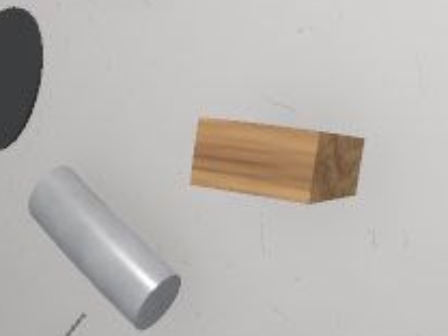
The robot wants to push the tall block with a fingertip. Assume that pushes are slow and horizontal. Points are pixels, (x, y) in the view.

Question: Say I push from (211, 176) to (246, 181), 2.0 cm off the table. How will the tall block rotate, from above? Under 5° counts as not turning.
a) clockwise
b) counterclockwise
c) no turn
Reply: b
